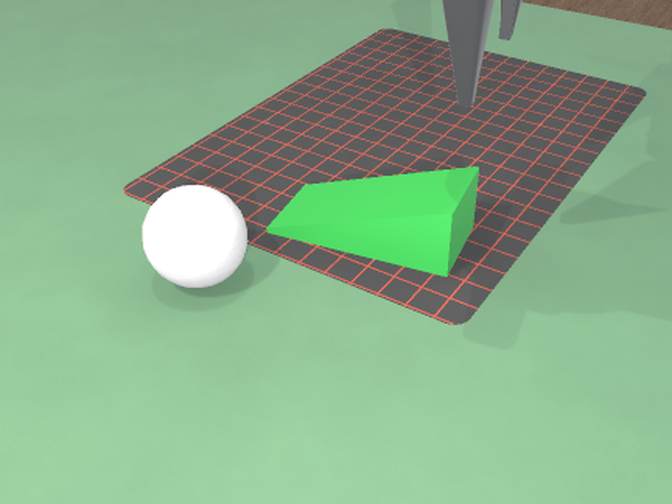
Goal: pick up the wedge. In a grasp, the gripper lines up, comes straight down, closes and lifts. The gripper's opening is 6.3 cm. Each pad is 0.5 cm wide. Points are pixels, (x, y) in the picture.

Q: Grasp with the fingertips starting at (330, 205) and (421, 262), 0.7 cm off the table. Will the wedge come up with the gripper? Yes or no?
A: No
